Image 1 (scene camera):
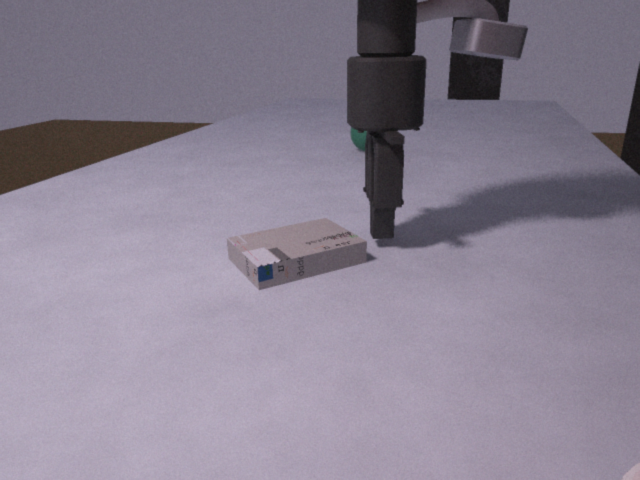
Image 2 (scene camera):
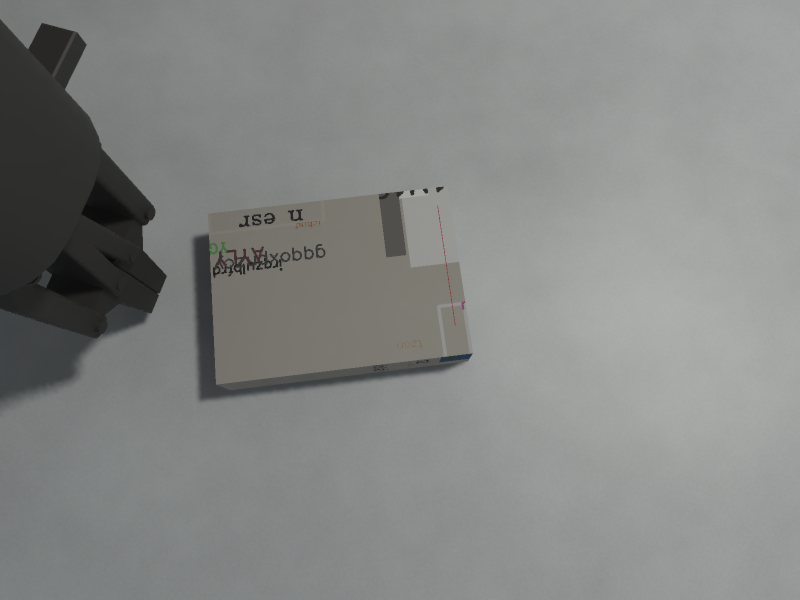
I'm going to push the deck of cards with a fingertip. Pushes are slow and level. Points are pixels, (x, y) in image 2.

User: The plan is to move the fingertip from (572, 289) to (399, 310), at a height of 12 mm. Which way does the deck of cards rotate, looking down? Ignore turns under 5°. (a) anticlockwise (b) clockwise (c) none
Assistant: b
